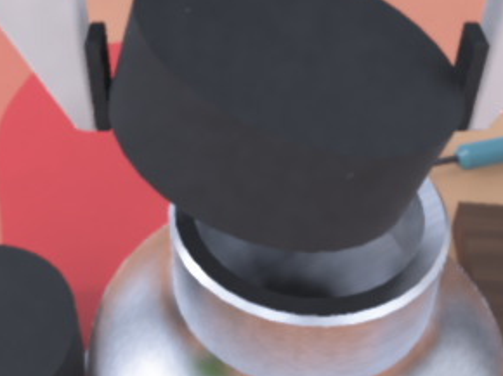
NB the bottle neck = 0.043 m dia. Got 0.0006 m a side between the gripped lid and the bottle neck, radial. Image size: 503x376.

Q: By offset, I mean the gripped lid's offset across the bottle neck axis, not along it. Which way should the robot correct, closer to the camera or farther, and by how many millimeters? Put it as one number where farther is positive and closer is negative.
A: -3.7 mm

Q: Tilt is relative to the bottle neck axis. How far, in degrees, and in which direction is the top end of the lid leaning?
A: 17° to the right

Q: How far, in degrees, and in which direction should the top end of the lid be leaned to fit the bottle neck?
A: 17° to the left

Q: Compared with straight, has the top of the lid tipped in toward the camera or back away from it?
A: It has tipped 3 degrees back away from the camera.

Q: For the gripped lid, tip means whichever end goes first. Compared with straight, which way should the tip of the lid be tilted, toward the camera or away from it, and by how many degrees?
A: Away from the camera, 3°

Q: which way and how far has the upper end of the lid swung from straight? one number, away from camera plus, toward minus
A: +3°

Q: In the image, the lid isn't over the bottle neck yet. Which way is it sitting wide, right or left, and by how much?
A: Left, 7.4 mm

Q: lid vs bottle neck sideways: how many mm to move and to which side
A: 7.4 mm, right

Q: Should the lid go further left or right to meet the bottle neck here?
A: right
